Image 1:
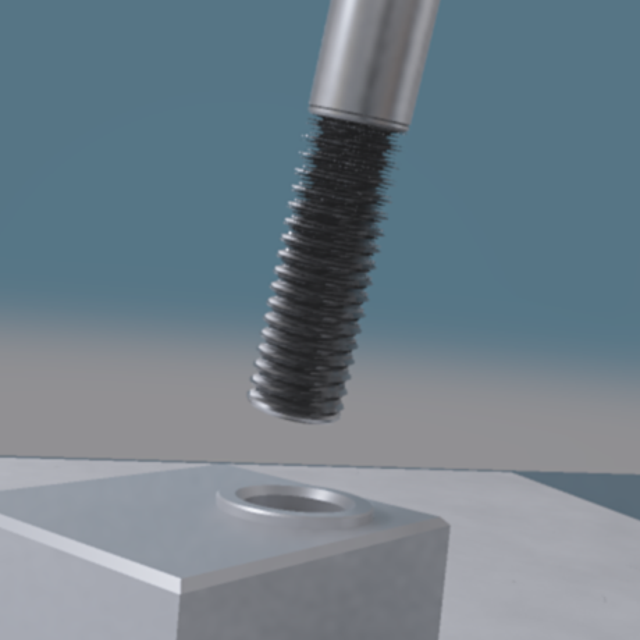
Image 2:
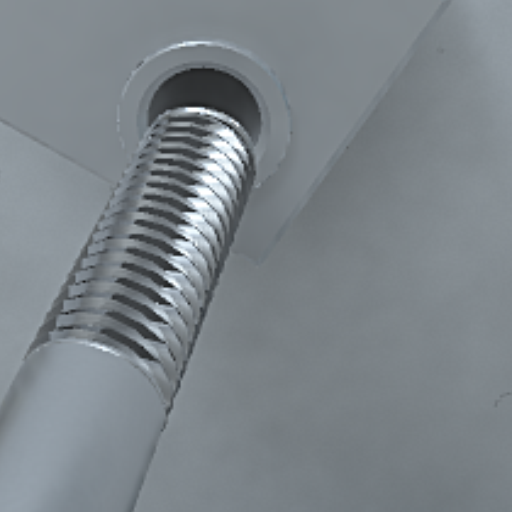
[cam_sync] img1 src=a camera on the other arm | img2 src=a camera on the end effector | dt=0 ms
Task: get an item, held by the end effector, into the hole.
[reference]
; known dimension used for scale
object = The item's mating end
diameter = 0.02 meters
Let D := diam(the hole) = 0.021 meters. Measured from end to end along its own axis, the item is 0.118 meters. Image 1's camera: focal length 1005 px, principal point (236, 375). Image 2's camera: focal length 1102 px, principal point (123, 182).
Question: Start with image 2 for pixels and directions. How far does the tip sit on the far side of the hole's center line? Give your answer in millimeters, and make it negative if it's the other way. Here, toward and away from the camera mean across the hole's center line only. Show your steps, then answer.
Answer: Image 2: tip at (200, 154), hole at (203, 125)
Image 1: tip at (293, 408), hole at (295, 498)
Let g be the gap along the axis, d the offset away from image 2's camera, and s the offset to the right in image 2
s ≈ 0.9 mm
In image 2 it looks 4.8 mm out along the axis: 0.4 g + 0.92 d - 0.01 s = 4.8
In image 1 it looks 17.8 mm out along the axis: 0.98 g - 0.07 d + 0.19 s = 17.8
Solving: g = 17.8 mm, d = -2.5 mm
Final answer: -2.5

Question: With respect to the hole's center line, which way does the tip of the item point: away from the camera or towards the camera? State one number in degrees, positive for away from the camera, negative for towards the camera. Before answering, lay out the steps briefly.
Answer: If it were straight, the item would be seen about 25° from end-on
It's seen about 35° from end-on
Its tail end leans 35 - 25 = 10° away from the camera, so its tip points towards the camera
Final answer: -10

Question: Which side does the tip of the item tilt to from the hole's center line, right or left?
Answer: right

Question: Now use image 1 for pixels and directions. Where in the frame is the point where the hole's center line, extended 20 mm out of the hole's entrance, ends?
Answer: (304, 399)

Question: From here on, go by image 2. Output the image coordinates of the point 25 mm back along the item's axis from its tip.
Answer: (160, 243)

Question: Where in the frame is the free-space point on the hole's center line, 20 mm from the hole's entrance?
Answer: (190, 171)

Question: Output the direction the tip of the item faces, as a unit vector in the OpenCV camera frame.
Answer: [0.29, -0.55, 0.78]

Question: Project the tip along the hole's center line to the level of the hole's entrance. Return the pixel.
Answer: (211, 114)

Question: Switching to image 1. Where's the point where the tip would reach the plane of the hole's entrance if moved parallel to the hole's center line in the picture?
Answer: (285, 495)

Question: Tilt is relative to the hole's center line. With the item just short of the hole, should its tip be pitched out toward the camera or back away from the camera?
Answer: Out toward the camera
